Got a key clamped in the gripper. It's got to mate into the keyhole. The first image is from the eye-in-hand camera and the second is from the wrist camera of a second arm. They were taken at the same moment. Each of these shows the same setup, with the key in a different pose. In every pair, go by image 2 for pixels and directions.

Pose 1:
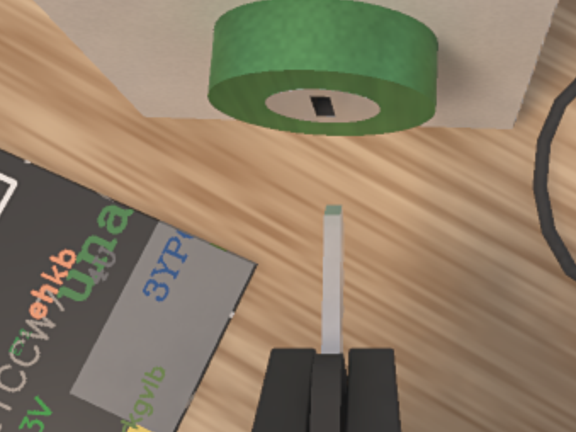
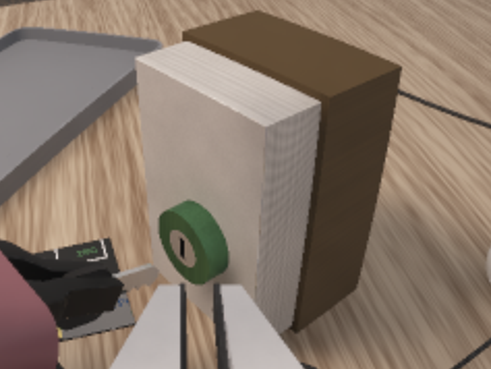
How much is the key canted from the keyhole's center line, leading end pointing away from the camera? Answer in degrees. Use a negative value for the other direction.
16
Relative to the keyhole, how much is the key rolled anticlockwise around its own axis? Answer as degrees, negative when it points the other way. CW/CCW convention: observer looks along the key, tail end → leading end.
0
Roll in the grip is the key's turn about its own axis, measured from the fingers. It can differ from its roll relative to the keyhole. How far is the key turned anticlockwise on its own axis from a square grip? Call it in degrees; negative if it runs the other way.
0
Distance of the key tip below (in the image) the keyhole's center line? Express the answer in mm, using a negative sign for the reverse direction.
3.0

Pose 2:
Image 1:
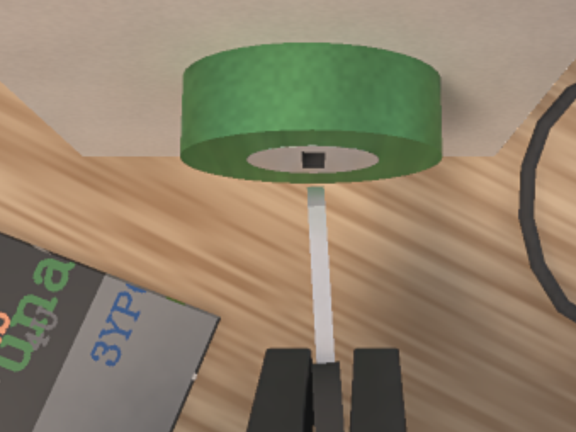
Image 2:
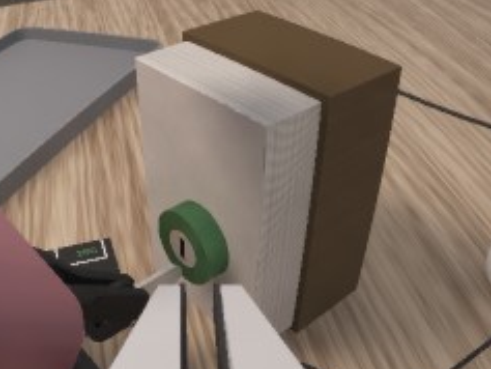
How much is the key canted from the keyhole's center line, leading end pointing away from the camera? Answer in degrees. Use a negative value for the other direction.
4
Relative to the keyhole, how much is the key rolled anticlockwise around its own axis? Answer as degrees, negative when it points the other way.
1
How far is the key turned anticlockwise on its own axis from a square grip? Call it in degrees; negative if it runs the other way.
-5
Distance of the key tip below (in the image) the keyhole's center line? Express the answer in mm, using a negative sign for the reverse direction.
6.3
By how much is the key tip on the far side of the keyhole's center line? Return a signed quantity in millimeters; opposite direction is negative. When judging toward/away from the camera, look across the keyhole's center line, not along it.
6.9

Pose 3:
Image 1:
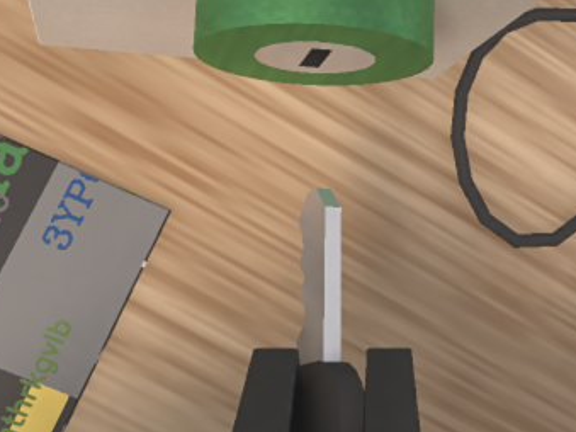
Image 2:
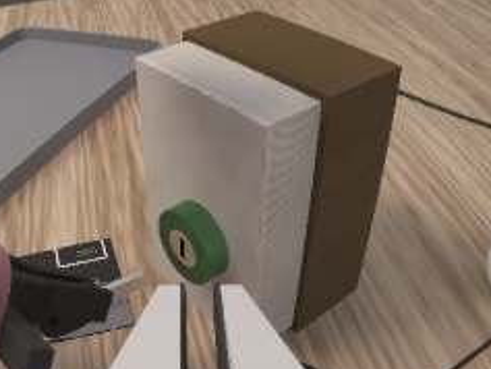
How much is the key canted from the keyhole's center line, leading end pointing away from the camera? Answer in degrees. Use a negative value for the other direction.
6
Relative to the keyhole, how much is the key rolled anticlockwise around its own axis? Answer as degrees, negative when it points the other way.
-11
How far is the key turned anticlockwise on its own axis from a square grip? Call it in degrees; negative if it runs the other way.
-27
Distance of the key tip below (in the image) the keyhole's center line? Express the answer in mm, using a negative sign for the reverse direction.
3.2
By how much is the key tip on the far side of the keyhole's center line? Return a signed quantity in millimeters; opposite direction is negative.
1.1
